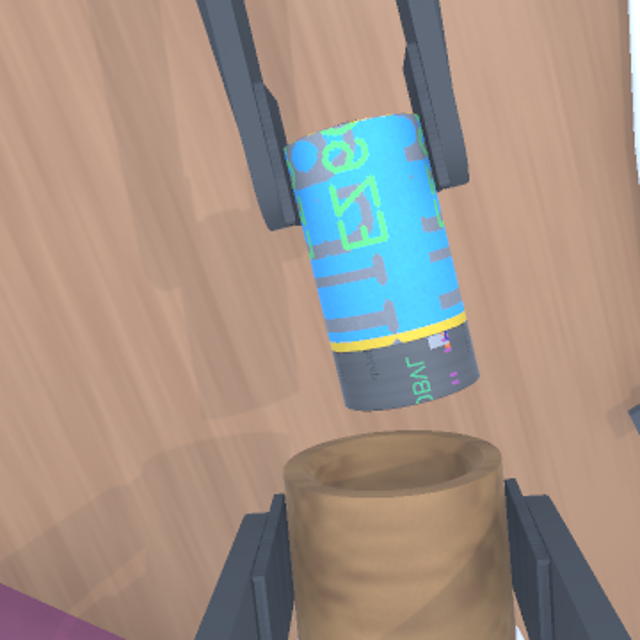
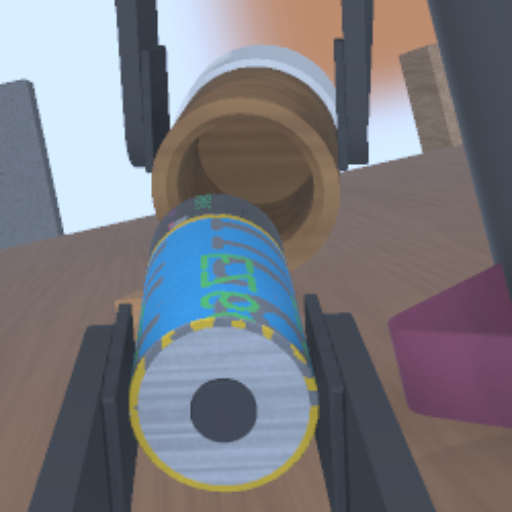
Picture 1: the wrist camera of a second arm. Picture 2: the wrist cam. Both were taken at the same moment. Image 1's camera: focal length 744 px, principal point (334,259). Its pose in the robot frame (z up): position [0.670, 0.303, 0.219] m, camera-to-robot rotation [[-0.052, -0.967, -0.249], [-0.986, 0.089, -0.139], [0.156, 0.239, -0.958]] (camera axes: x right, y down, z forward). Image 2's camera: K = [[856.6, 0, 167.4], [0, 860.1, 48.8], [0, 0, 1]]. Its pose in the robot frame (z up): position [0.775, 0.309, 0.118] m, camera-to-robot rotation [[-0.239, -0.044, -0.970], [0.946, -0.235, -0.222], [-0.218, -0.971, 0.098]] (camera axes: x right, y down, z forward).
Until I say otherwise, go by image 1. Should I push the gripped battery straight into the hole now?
Not yet. Swing the gripped battery's back end 8.5 deg to the right, pivoting on its tip. Move the gripped battery 4.8 mm to the left and 10.1 mm toward the viewer. Then slide it straight in.
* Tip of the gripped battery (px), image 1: (412,390)
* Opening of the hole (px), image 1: (391,459)
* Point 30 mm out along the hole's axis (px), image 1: (376,289)
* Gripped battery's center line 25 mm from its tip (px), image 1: (381,261)
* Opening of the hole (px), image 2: (243,190)
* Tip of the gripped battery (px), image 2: (216,257)
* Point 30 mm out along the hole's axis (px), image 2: (226,250)
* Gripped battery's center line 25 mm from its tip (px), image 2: (219,319)
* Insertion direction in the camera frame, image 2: [0.18, -0.18, 0.97]
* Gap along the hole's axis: 9.8 mm
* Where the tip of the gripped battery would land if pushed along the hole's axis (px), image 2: (222,237)
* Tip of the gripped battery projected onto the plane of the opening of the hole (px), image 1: (416,441)
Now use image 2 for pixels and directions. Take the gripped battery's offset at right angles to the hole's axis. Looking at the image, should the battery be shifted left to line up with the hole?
No
